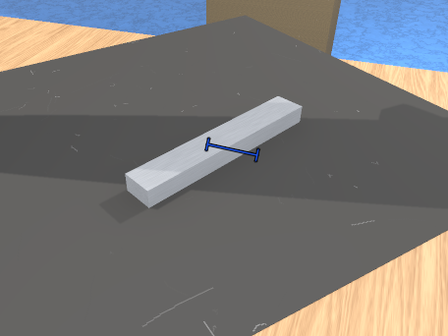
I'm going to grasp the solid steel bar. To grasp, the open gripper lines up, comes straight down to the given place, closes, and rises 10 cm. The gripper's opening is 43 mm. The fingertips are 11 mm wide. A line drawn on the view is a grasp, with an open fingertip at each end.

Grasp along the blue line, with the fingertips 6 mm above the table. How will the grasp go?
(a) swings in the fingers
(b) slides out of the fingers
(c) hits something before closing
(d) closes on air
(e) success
c
